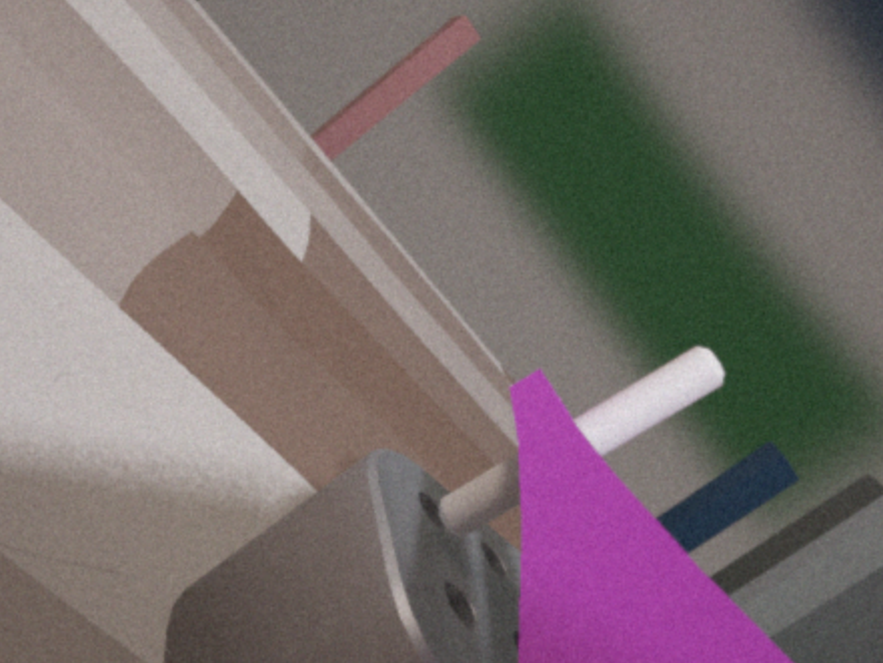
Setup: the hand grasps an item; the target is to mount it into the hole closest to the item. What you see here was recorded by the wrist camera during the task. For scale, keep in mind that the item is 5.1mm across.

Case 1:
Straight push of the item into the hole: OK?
No. Swing the item's rear end 4.5 degrees up in the image and 2.5 degrees closer to the camera, pivoting on its tip. Shift the item 1.9 mm up in the image and 3.9 mm farther from the camera. Then slide it straight in.
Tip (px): [446, 521]
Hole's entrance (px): [433, 510]
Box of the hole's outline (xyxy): [419, 491, 447, 530]
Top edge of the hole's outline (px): [420, 491]
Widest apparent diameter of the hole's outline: 46 px
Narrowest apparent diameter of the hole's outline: 14 px
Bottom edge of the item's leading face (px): [453, 533]
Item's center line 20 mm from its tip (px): [595, 433]
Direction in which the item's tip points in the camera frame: [-0.84, 0.53, 0.11]
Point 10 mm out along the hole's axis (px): [498, 463]
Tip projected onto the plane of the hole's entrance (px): [433, 530]
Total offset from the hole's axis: 4.3 mm
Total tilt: 5.1 degrees
